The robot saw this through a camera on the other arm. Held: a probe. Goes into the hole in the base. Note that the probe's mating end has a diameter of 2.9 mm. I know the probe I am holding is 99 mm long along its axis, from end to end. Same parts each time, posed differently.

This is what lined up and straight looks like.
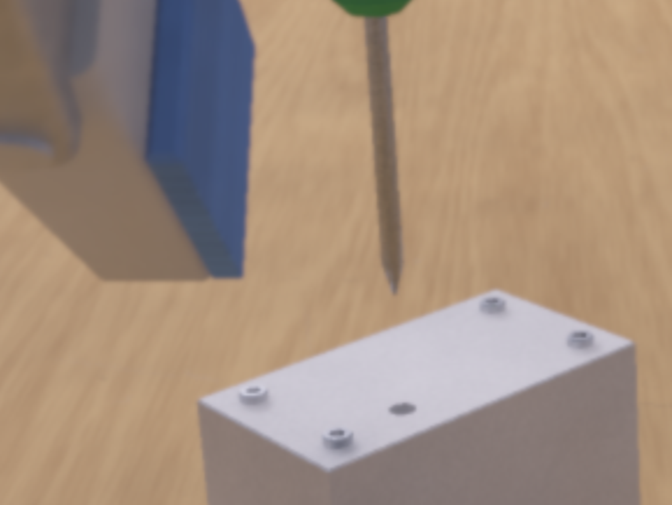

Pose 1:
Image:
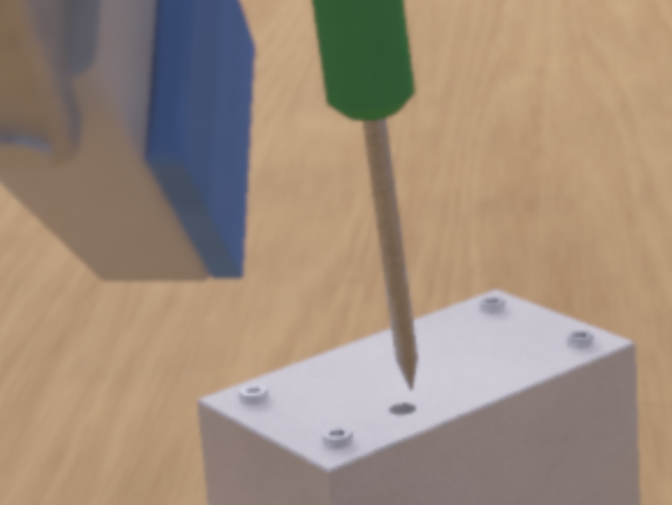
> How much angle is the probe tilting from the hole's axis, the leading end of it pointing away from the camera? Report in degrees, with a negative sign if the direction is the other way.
2.0
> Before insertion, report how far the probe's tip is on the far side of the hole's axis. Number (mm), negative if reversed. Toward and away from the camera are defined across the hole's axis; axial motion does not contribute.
-6.9
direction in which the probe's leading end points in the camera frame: [0.10, 0.94, 0.34]

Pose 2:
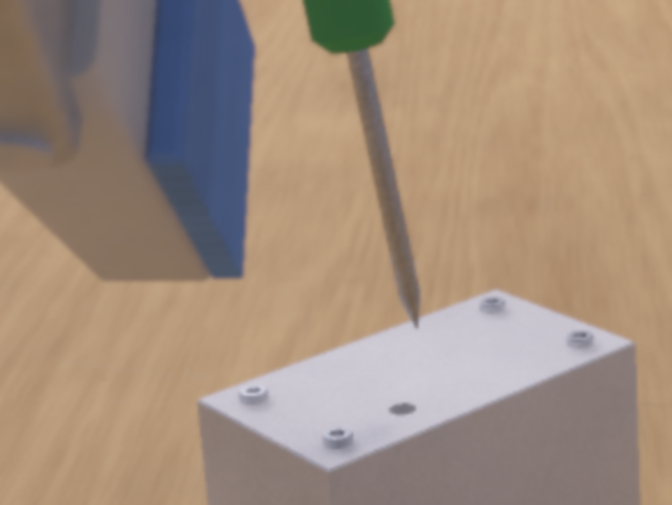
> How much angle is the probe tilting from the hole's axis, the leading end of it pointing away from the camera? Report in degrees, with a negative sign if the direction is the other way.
-5.8
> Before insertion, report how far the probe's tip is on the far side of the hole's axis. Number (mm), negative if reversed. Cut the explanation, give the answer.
0.1
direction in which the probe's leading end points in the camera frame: [0.19, 0.96, 0.21]

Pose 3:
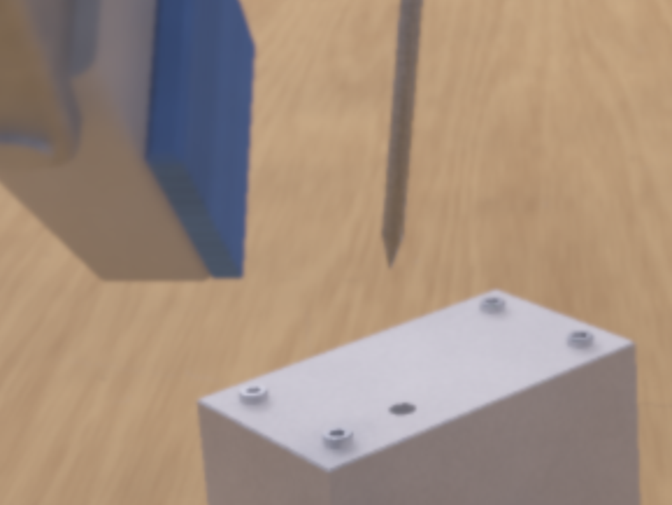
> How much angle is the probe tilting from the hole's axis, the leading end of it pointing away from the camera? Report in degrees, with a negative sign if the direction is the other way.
-4.1
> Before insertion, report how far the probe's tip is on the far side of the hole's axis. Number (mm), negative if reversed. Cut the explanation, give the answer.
4.8
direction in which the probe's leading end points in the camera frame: [-0.09, 0.97, 0.22]

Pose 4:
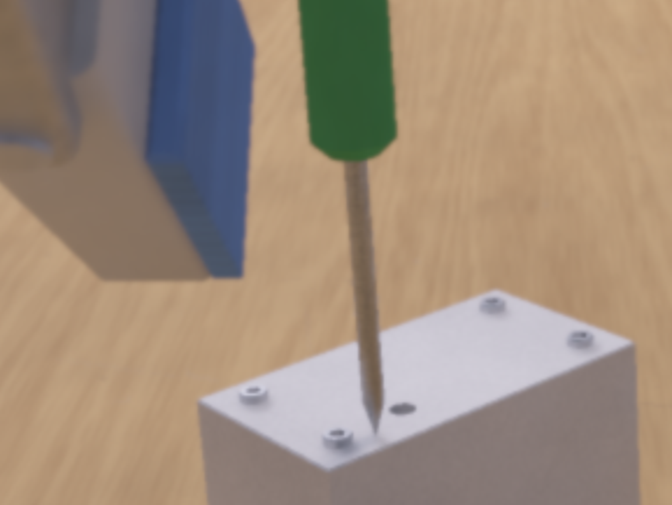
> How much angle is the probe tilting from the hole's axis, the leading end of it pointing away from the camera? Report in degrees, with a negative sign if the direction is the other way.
0.0
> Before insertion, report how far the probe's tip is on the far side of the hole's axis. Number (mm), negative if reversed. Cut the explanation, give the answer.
-6.7
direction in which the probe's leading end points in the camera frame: [0.04, 0.95, 0.30]

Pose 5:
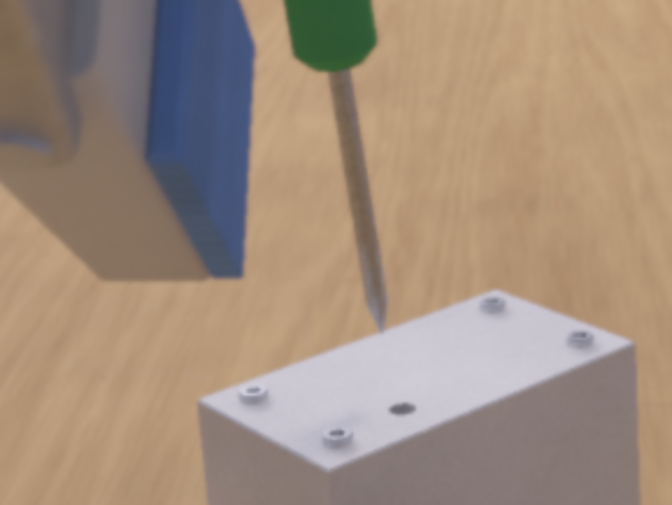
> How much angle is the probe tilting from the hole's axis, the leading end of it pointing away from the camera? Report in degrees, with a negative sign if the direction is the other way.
2.2
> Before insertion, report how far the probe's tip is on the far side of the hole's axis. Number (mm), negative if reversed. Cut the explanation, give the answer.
4.1
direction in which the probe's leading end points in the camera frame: [0.12, 0.93, 0.34]
